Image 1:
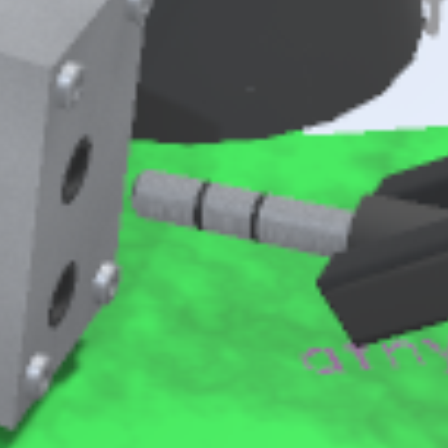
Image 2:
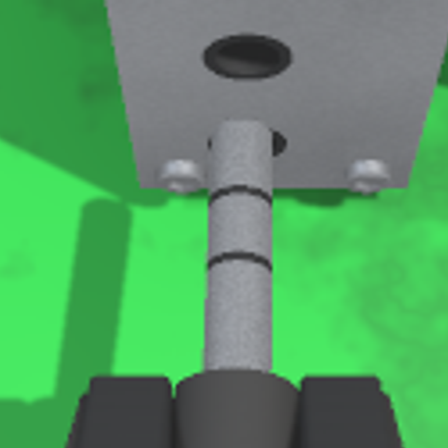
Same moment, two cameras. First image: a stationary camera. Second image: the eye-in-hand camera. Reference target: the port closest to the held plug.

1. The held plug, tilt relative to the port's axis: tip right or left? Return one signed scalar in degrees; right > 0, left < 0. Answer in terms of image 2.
1.0
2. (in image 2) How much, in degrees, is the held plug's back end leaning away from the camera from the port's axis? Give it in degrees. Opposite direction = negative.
-9.0
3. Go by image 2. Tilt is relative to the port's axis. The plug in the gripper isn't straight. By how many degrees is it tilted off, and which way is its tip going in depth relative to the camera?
9.0°, tip away from the camera
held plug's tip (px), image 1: (137, 191)
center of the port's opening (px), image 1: (76, 170)
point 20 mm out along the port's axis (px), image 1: (221, 219)
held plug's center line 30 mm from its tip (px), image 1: (361, 238)
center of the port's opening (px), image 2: (247, 57)
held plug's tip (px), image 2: (242, 129)
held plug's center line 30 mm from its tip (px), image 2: (236, 395)
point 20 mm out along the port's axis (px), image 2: (247, 232)
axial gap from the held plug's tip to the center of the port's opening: 0.86 cm
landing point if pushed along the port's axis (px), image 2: (242, 56)
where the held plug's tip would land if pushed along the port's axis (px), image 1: (75, 170)
